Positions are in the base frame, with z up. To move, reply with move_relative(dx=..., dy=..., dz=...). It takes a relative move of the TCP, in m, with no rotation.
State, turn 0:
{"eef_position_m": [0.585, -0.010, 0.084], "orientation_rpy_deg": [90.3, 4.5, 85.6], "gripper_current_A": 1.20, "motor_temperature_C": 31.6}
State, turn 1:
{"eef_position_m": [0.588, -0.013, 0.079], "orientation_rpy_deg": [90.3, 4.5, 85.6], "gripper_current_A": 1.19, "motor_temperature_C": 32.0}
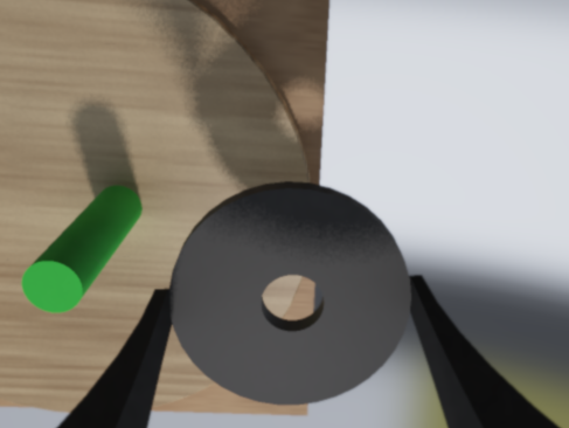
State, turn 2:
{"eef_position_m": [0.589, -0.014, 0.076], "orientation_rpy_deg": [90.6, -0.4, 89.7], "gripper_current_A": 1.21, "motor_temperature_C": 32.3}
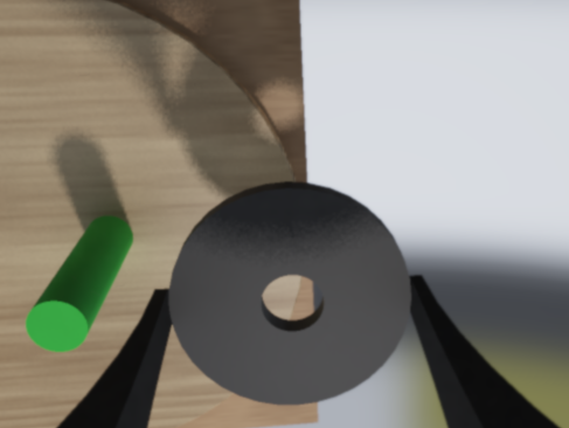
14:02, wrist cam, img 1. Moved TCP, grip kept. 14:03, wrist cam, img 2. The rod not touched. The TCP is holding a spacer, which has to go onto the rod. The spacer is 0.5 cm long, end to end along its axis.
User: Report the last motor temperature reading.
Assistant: 32.3 C

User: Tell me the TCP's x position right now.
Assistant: 0.589 m

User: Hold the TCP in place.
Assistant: move_relative(dx=0.000, dy=0.000, dz=0.000)
